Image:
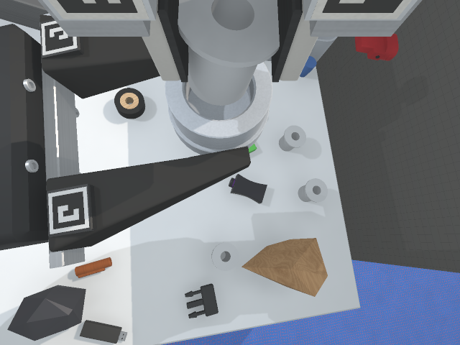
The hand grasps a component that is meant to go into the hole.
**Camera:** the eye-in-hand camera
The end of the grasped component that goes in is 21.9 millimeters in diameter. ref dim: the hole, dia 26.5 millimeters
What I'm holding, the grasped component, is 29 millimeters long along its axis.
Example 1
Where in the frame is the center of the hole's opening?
(219, 86)
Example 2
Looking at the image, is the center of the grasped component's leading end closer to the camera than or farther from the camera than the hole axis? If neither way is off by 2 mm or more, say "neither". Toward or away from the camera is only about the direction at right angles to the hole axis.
neither
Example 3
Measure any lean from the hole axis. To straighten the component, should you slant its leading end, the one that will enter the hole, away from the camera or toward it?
away
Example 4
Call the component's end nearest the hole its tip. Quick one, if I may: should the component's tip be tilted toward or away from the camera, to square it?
Away
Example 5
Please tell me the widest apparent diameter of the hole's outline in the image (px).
70 px
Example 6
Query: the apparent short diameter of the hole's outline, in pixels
64 px
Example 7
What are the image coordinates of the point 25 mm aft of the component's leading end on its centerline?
(230, 24)
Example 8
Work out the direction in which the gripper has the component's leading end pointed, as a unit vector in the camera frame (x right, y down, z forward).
[-0.17, 0.24, 0.96]
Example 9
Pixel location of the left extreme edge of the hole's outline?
(184, 85)
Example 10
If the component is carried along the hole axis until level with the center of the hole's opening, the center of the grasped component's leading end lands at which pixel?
(218, 86)
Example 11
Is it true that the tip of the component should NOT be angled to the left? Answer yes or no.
yes
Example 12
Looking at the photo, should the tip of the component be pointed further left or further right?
It should be pointed further right.
